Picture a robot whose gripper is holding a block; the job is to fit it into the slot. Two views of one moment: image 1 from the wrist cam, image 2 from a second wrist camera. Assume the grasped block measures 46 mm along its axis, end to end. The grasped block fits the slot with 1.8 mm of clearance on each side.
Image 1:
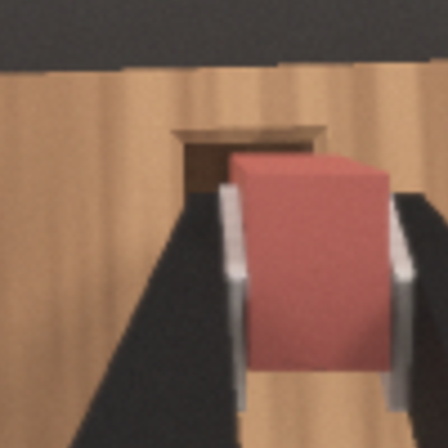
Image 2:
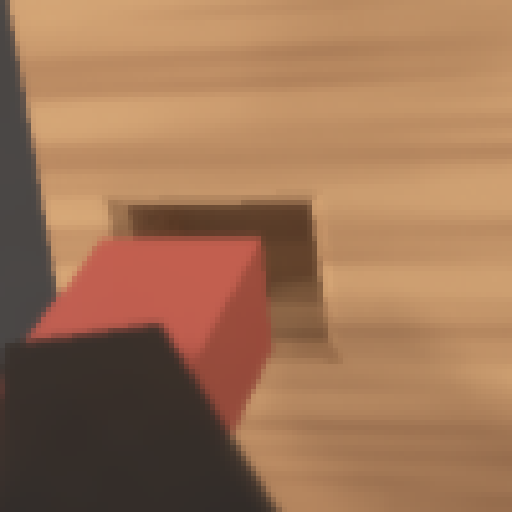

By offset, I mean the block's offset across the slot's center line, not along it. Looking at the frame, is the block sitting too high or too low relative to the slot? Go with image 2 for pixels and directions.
Too high
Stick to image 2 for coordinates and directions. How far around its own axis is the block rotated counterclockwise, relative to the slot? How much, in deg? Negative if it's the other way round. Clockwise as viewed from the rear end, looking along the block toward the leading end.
-2
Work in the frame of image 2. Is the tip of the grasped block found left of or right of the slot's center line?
Left
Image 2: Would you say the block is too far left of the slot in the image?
Yes
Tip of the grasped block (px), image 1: x=284, y=228
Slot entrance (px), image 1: x=251, y=227
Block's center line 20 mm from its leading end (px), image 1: x=297, y=243
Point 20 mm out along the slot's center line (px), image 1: x=260, y=234
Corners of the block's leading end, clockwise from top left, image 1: x=231, y=154, x=336, y=154, x=338, y=301, x=231, y=302
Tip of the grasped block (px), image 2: x=186, y=293
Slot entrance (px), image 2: x=223, y=278
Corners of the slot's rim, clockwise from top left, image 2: x=122, y=211, x=307, y=208, x=325, y=347, x=143, y=345
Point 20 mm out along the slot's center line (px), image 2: x=164, y=366
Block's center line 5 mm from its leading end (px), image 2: x=173, y=315
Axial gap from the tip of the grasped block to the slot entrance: 10.6 mm
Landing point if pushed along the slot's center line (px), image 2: x=217, y=250
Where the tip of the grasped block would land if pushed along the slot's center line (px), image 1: x=278, y=224
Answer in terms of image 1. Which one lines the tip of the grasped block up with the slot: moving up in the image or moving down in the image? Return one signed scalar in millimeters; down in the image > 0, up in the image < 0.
0.3
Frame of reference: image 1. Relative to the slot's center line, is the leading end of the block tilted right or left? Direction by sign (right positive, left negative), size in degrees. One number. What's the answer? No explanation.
0
